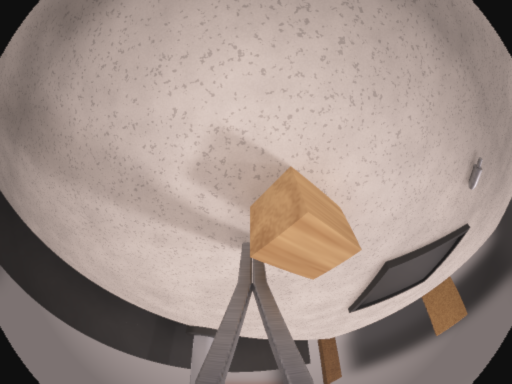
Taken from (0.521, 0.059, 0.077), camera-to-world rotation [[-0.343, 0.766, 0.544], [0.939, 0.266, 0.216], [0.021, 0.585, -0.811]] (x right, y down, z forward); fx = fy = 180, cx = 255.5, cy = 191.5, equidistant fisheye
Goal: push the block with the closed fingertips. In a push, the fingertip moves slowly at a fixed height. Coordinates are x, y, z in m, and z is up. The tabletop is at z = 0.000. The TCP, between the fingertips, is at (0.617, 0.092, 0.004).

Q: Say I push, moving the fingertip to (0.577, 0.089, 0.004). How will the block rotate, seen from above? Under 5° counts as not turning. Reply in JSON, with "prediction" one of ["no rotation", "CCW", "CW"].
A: {"prediction": "CW"}

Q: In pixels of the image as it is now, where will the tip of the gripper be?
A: (269, 207)

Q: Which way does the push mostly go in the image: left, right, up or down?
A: up

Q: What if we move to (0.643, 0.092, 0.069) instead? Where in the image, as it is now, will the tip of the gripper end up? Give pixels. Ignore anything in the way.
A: (239, 350)

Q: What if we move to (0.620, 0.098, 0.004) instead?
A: (259, 253)

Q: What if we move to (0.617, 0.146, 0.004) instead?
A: (316, 259)
